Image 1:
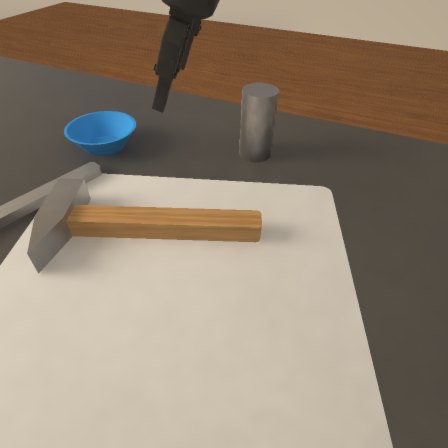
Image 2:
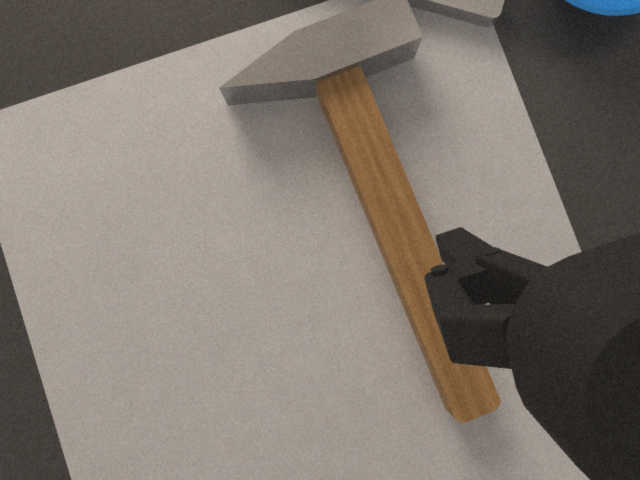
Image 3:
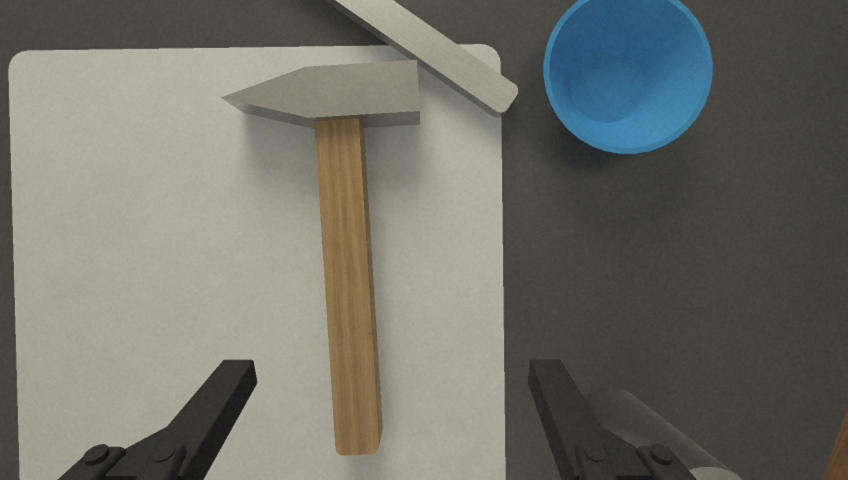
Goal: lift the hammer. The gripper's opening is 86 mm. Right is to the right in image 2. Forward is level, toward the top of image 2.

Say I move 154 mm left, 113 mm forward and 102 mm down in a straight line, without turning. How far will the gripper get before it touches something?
All the way
